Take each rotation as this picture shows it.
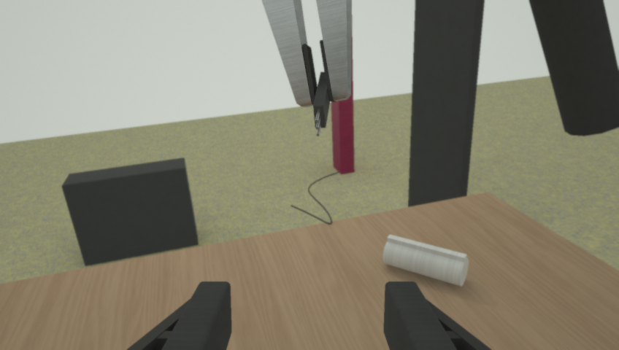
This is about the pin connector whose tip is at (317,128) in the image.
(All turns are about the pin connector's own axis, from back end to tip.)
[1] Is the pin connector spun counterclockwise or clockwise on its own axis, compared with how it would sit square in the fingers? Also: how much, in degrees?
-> clockwise, 11°
